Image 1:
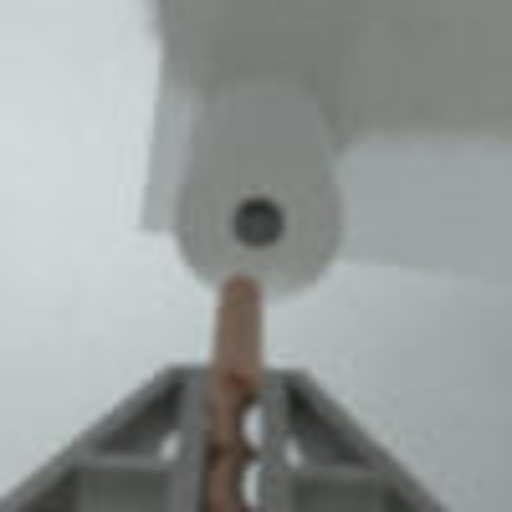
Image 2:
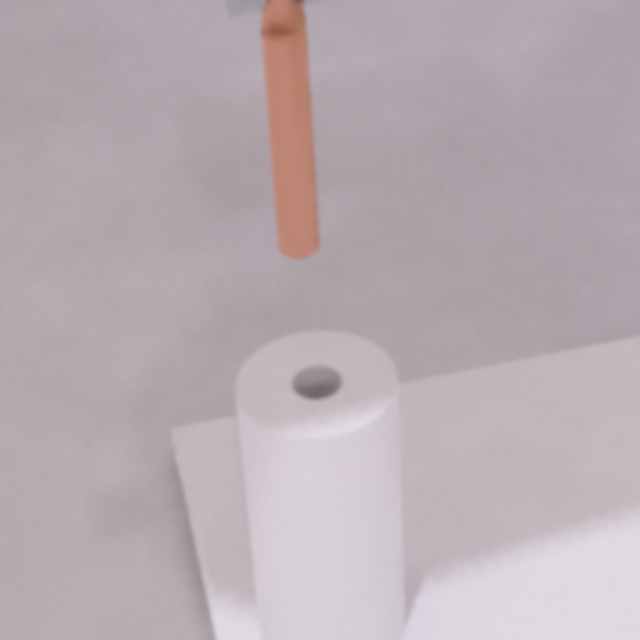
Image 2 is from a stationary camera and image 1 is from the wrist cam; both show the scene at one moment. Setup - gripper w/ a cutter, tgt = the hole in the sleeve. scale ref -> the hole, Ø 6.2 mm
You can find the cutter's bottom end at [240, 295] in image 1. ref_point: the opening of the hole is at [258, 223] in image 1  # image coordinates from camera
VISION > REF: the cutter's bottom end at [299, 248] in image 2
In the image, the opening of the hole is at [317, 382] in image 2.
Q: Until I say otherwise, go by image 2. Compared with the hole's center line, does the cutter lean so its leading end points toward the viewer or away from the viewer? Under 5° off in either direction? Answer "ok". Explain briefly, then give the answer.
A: Leading end at [299, 248]
20 mm back along its center line: [288, 99]
If it were straight, that would be at [289, 98]
The difference has a component of 0.0 px toward the viewer
At about 4.96 px/mm, that's 0.0 / 4.96 = 0.0 mm
Its back end leans asin(0.0 / 20) = 0° that way
=> ok
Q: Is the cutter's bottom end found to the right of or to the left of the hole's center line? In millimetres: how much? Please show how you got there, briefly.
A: Leading end at [299, 248], hole at [317, 382]
Gap along the axis ≈ 22.2 mm
Pushed straight in, it lands at [309, 395]
Its miss has a component of 8.9 px to the left
Scale that way ≈ 8.32 px/mm
Offset = 8.9 / 8.32 = 1.1 mm
=> Left, 1.1 mm
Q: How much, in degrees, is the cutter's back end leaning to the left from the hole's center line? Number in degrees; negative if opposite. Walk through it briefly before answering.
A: Leading end at [299, 248]
20 mm back along its center line: [288, 99]
If it were straight, that would be at [289, 98]
The difference has a component of 0.4 px to the left
At about 9.48 px/mm, that's 0.4 / 9.48 = 0.0 mm
Its back end leans asin(0.0 / 20) = 0° that way
=> 0
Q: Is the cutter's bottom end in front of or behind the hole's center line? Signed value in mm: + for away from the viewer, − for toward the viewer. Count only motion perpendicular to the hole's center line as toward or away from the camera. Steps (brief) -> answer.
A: Image 2: leading end at [299, 248], hole at [317, 382]
Image 1: leading end at [240, 295], hole at [258, 223]
Let g be the gap along the axis, d the offset away from image 2's camera, and s the offset to the right in image 2
s ≈ -1.1 mm
In image 2 it looks 15.1 mm out along the axis: 0.75 g + 0.66 d = 15.1
In image 1 it looks 7.4 mm out along the axis: 0.25 g - 0.93 d + 0.28 s = 7.4
Solving: g = 22.2 mm, d = -2.3 mm
=> -2.3
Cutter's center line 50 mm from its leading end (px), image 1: [229, 496]
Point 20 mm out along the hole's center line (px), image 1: [257, 271]
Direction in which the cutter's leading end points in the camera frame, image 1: [0.07, -0.30, 0.95]
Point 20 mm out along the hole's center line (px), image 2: [308, 251]
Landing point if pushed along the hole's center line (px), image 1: [243, 239]
